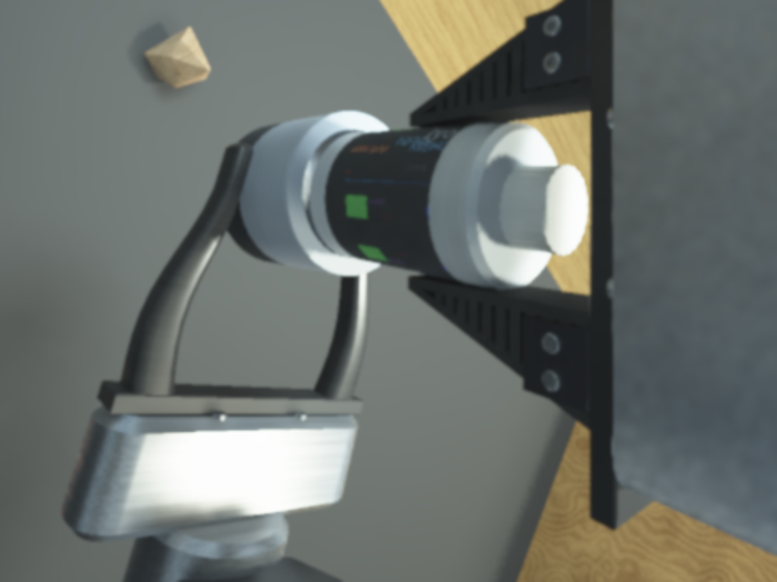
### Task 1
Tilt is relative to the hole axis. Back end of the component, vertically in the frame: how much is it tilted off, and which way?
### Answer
3°, down
